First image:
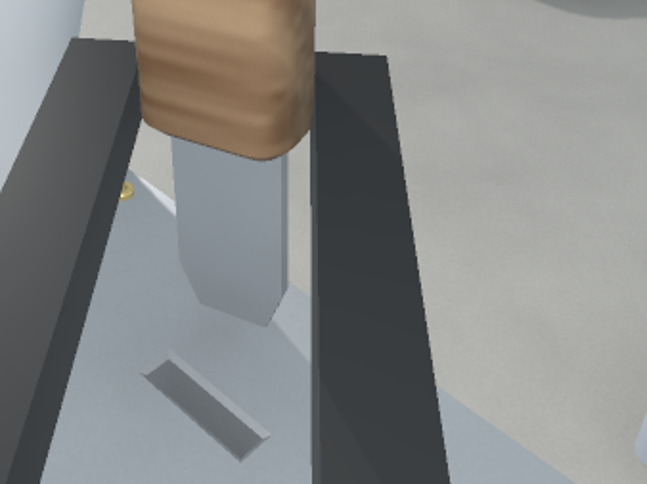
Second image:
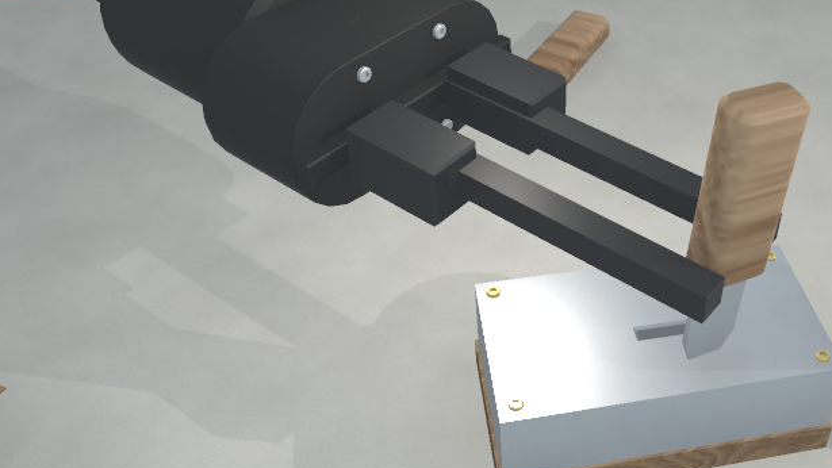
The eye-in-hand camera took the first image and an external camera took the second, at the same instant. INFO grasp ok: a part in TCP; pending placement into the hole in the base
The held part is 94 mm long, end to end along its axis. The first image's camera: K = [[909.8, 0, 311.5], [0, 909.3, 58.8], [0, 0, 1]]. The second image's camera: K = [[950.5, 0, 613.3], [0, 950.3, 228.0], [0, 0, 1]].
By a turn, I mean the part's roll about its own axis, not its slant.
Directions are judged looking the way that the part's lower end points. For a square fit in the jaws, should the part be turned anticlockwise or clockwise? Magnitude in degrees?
anticlockwise, 26 degrees

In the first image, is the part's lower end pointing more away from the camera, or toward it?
away

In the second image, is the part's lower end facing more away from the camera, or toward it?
away
